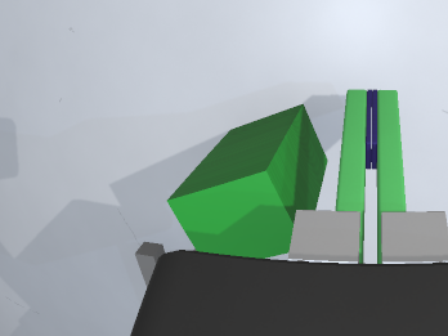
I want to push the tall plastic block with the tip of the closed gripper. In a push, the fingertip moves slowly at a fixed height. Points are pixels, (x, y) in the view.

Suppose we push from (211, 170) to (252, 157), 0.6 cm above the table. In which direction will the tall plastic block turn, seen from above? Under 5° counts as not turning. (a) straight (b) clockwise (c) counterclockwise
a

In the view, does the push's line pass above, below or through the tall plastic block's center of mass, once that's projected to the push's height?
Through it

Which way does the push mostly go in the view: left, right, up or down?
right
